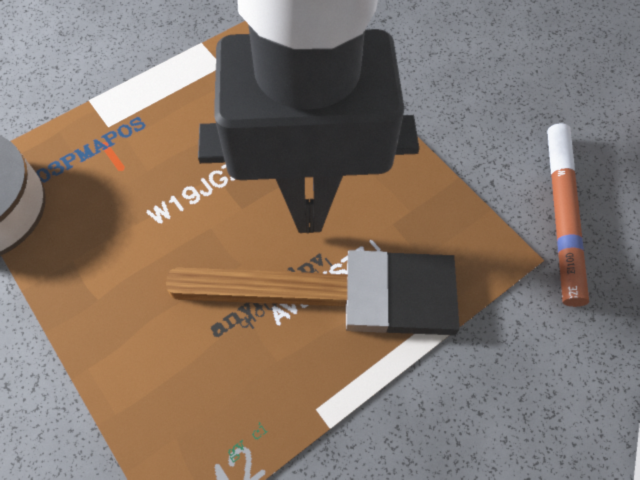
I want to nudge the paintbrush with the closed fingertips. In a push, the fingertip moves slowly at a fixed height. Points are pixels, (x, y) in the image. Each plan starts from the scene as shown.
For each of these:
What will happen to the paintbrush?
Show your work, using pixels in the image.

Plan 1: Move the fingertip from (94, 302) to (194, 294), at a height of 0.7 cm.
Center of mass: (344, 290)
Looking along the push, its line passes 0.5 cm left of the center of mass.
The fingertip meets that side 37° from head-on, so it slides along it, and the force ends up near the center of mass.
Answer: It slides along with almost no turn.

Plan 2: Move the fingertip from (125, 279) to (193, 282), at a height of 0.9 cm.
Center of mass: (344, 290)
The line of the push goes through the center of mass.
That leaves almost no lever to turn it.
Answer: It slides along with almost no turn.

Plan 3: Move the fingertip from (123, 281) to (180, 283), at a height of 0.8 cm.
Center of mass: (344, 290)
Looking along the push, its line passes 0.1 cm right of the center of mass.
That leaves almost no lever to turn it.
Answer: It slides along with almost no turn.

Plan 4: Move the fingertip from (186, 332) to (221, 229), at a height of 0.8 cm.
Center of mass: (344, 290)
Looking along the push, its line passes 9.2 cm left of the center of mass.
Pushing on the left turns it clockwise.
Answer: It slides, and turns clockwise by about 25° (seen from above).

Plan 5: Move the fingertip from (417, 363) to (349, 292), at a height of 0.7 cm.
Center of mass: (344, 290)
Looking along the push, its line passes 0.1 cm right of the center of mass.
The fingertip meets that side 44° from head-on, so it slides along it, and the force ends up right of the center of mass.
That turns it counterclockwise.
Answer: It slides, and turns counterclockwise by about 5° (seen from above).

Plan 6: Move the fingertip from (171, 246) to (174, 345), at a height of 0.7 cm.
Center of mass: (344, 290)
Looking along the push, its line passes 11.2 cm right of the center of mass.
Pushing on the right turns it counterclockwise.
Answer: It slides, and turns counterclockwise by about 20° (seen from above).

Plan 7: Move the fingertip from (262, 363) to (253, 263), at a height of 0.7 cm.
Center of mass: (344, 290)
Looking along the push, its line passes 5.8 cm left of the center of mass.
Pushing on the left turns it clockwise.
Answer: It slides, and turns clockwise by about 15° (seen from above).

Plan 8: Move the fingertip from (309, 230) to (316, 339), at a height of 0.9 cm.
Center of mass: (344, 290)
Looking along the push, its line passes 2.1 cm right of the center of mass.
Pushing on the right turns it counterclockwise.
Answer: It slides, and turns counterclockwise by about 35° (seen from above).
